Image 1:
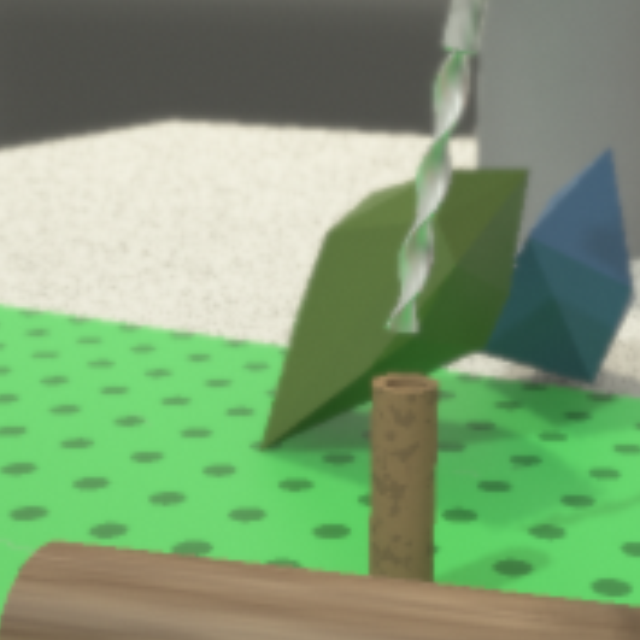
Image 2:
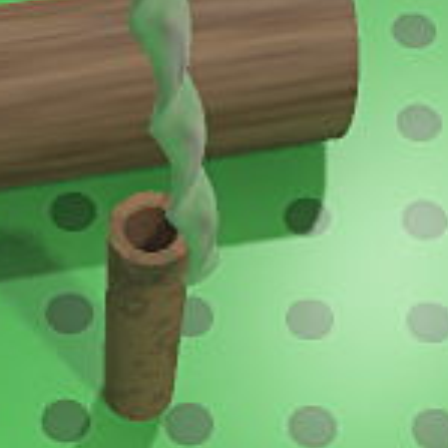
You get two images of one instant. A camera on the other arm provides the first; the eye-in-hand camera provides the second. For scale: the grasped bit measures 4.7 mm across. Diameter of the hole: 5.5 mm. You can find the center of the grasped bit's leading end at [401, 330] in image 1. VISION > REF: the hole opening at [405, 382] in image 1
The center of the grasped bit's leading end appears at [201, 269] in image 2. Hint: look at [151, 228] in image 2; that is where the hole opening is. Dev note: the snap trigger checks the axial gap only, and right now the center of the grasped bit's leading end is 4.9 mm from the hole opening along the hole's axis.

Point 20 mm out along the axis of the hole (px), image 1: [409, 235]
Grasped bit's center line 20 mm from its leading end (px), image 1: [430, 191]
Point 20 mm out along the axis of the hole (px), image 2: [162, 87]
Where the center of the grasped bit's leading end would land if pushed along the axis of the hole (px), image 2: [197, 298]
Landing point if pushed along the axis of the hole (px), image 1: [400, 364]
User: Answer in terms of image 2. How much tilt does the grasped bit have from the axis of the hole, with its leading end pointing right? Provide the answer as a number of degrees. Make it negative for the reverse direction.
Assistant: 10
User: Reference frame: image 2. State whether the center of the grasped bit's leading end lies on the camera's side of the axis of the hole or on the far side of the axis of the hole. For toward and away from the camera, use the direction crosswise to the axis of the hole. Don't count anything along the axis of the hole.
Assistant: Camera's side
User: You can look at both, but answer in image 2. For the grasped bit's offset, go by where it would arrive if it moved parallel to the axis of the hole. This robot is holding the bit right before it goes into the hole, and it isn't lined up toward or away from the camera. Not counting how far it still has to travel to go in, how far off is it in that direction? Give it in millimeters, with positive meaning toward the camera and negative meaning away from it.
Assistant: +8 mm
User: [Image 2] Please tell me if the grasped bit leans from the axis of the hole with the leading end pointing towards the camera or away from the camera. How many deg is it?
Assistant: 3° away
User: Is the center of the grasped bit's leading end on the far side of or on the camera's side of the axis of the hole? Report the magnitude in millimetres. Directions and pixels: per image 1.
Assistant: 9 mm to the far side
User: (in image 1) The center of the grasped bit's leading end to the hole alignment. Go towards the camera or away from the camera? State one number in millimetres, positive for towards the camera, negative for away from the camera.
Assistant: 9
